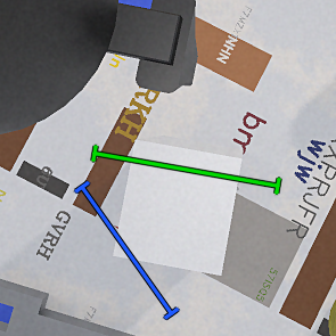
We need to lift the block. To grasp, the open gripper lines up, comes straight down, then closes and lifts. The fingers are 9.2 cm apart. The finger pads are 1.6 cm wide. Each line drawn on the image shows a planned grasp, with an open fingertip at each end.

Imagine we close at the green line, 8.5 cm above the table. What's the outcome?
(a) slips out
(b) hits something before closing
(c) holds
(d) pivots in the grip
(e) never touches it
e
